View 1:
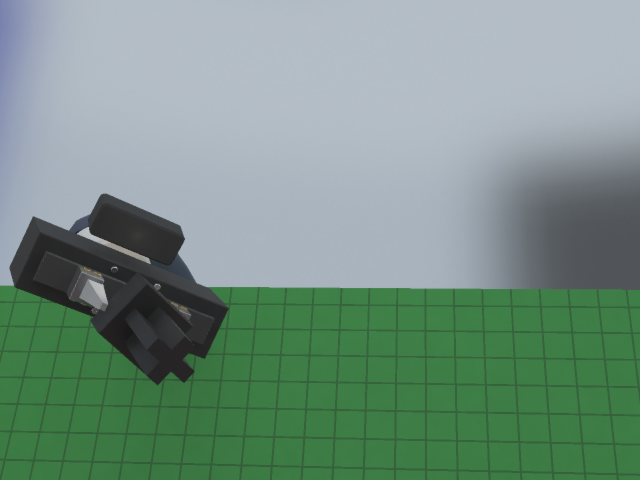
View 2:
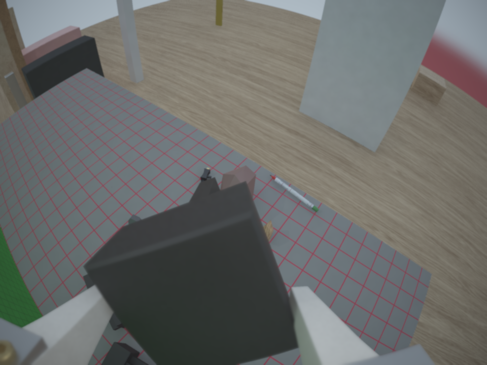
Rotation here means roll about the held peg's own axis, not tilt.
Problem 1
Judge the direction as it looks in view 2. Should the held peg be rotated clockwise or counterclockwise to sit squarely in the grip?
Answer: Clockwise
